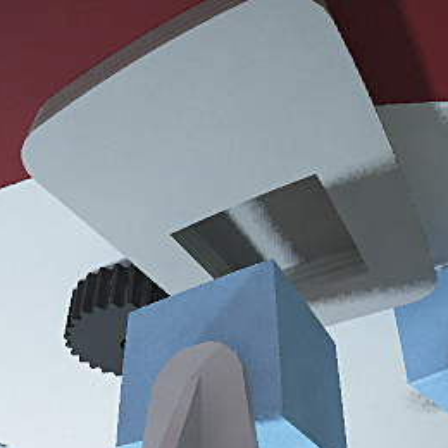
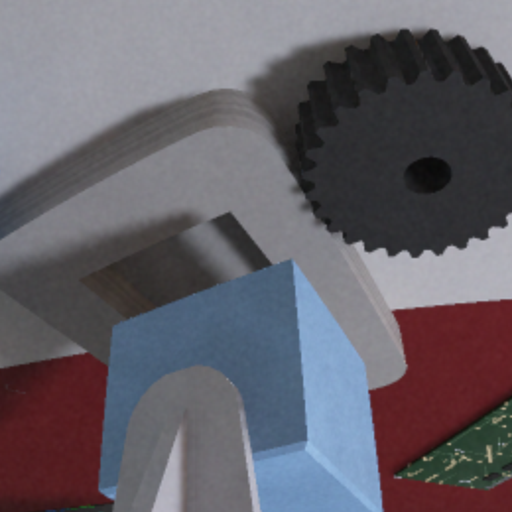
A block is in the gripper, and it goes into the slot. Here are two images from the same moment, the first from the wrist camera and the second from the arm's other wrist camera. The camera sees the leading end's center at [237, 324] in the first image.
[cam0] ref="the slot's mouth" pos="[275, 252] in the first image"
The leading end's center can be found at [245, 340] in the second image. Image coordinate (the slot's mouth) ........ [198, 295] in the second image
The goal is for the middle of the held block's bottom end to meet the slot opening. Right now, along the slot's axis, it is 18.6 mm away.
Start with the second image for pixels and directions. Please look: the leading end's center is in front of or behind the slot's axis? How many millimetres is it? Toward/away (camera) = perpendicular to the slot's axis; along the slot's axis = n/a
8 mm in front

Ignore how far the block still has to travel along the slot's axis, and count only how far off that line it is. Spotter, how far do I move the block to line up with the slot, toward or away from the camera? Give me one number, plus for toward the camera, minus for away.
-8 mm

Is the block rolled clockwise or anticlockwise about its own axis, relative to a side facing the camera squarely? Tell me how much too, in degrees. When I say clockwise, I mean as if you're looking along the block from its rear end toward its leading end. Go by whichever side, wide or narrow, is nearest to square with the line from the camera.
27.0° anticlockwise

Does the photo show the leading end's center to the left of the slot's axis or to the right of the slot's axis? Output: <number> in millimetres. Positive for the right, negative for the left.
11

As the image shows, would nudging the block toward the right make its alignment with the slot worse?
Yes

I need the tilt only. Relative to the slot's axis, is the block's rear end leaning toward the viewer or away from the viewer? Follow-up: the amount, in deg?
0.0°

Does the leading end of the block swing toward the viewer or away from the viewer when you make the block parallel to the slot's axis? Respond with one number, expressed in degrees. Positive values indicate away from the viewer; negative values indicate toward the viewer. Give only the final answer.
0.0

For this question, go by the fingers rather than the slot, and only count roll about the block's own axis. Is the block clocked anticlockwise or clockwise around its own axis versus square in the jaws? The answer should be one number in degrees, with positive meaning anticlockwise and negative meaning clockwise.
1.6
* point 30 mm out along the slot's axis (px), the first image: [282, 346]
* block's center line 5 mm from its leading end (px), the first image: [237, 340]
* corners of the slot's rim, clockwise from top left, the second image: [78, 279], [230, 211], [310, 314], [175, 359]
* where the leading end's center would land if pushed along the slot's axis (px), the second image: [243, 274]
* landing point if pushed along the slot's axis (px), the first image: [236, 270]
